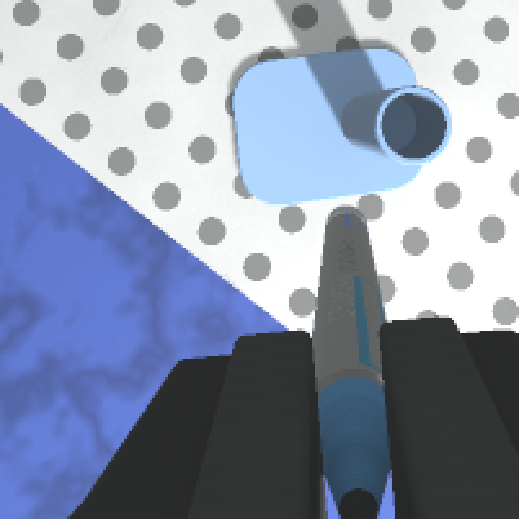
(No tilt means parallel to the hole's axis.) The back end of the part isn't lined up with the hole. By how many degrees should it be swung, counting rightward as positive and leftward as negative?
+6°
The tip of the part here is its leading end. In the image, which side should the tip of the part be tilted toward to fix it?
Left
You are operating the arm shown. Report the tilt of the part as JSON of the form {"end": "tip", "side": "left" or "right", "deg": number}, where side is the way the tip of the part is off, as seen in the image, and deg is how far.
{"end": "tip", "side": "right", "deg": 6}
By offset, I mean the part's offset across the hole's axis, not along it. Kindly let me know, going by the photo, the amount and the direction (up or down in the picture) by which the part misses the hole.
Down, 20.6 mm
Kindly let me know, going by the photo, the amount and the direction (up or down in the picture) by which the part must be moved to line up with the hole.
Up, 20.6 mm
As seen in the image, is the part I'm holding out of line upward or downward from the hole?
downward
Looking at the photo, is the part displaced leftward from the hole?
Yes
